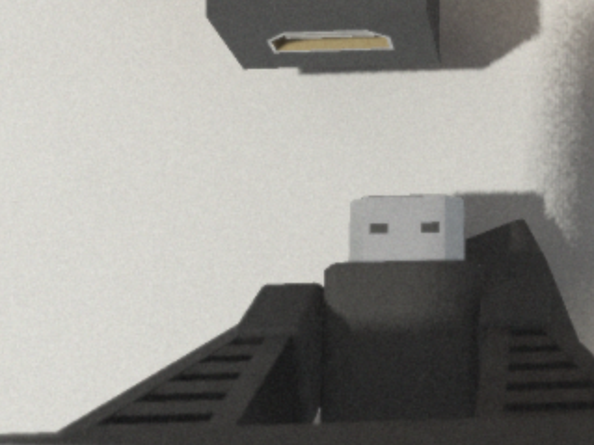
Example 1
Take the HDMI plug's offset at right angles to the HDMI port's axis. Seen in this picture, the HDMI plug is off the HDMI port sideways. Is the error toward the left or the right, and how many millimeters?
Toward the right, 9.6 mm
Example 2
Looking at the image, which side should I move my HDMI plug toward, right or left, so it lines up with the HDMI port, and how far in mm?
Left, 9.6 mm
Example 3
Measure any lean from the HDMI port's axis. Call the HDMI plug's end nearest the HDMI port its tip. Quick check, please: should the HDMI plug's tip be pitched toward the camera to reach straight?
Yes
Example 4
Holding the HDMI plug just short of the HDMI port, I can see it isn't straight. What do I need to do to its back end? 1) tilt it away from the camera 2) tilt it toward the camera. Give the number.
1
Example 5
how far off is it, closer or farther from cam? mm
closer, 1.5 mm
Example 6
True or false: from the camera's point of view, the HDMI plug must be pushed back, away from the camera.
True
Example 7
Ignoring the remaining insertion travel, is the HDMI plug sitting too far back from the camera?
No.
